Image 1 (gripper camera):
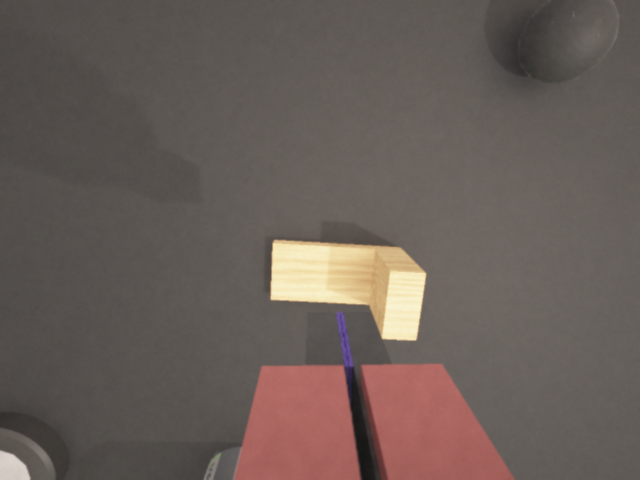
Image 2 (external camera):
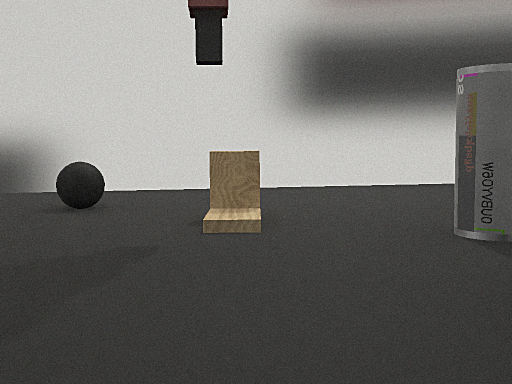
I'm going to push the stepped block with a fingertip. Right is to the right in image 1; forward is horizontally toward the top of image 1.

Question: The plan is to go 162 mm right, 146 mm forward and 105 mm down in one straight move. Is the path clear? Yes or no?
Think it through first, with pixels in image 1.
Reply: Path of the gripper's tip: [339, 337] to [598, 24]
Height above the table: 135 mm to 31 mm
After 202 mm, a finger hits the ball at [593, 39].
Answer: No
